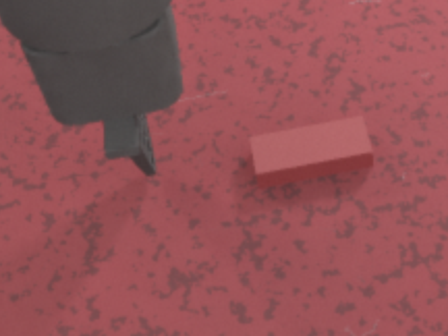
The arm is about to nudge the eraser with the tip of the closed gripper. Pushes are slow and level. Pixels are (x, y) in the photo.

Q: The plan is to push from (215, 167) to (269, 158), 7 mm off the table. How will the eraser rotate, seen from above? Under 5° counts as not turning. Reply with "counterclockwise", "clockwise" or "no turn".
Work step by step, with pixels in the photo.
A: In the photo, it goes mostly right.
The center of mass is at (311, 151).
The push's line passes through the center of mass.
Pushing right, through the center of mass, slides it with almost no turn.
Answer: no turn
